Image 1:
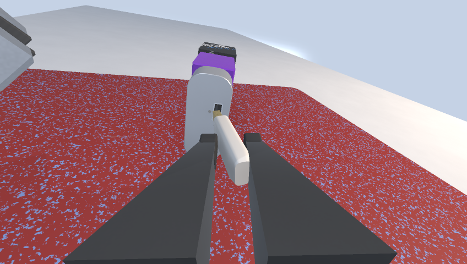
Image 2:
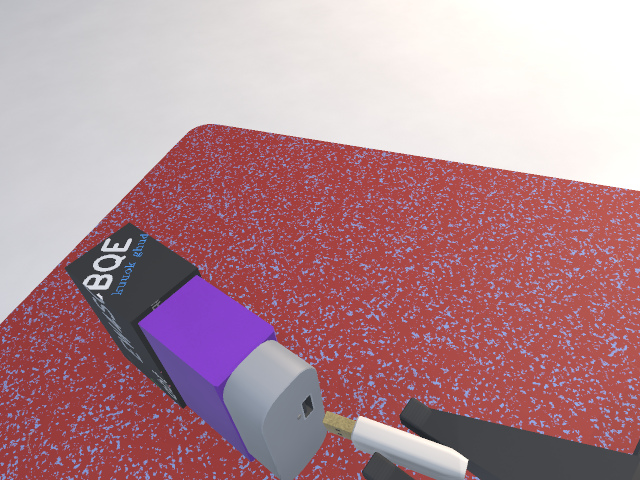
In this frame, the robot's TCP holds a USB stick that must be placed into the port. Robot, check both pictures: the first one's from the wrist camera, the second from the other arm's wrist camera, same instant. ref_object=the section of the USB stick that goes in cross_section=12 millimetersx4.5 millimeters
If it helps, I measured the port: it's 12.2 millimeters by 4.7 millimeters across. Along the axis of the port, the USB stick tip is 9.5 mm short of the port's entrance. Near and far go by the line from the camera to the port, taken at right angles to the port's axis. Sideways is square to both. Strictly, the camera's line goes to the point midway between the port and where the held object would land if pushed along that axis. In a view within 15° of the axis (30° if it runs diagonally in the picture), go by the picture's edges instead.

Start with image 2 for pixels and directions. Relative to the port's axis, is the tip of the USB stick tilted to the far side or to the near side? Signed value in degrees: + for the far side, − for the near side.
-3

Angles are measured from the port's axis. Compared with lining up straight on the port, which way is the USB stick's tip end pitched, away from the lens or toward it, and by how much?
Toward the lens, 3°

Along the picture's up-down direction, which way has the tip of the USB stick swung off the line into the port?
Downward

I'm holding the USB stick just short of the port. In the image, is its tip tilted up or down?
Down

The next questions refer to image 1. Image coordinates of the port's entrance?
(217, 112)

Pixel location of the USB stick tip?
(216, 118)

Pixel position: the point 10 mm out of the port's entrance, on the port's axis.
(216, 119)

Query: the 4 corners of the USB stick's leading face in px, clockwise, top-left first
(212, 110), (219, 109), (220, 126), (213, 127)

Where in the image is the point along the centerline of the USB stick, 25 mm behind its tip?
(226, 140)

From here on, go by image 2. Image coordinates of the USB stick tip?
(327, 421)

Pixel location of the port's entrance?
(307, 406)

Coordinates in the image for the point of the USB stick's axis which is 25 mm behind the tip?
(391, 444)

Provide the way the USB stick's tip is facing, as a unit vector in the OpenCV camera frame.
[-0.91, -0.21, 0.36]

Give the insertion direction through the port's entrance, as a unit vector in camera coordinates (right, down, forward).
[-0.77, -0.40, 0.50]

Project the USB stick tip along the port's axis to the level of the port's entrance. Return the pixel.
(307, 406)

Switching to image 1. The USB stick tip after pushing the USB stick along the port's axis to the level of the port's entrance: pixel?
(217, 112)

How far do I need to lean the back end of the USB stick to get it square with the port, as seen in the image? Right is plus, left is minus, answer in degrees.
-16°

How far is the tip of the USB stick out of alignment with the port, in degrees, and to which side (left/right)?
16 degrees, left
